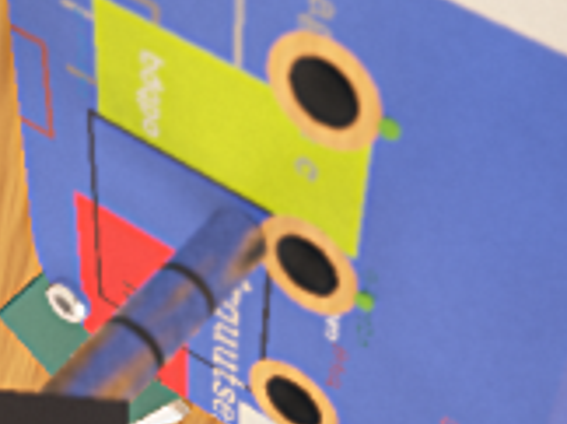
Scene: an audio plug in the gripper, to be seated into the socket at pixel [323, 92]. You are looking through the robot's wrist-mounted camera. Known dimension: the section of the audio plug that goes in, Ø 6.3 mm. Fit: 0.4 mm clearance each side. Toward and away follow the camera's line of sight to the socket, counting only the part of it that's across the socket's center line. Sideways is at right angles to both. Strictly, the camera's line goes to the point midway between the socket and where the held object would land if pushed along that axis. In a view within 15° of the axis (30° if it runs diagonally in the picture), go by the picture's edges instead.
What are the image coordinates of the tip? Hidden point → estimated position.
(244, 230)
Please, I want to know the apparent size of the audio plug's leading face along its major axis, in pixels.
48
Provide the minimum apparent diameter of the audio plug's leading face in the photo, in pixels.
27
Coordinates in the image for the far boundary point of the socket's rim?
(303, 112)
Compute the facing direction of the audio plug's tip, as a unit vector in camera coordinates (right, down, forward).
[0.58, -0.61, 0.54]
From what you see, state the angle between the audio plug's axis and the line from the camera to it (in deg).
55
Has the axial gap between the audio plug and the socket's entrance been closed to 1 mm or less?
Yes
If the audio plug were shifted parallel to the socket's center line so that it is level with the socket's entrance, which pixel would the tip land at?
(246, 228)
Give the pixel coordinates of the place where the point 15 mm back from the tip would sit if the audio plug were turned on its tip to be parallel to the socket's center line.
(140, 329)
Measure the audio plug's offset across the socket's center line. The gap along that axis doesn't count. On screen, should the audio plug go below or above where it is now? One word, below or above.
above
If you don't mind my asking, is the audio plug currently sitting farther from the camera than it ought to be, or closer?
farther
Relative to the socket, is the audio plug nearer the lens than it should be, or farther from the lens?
Farther
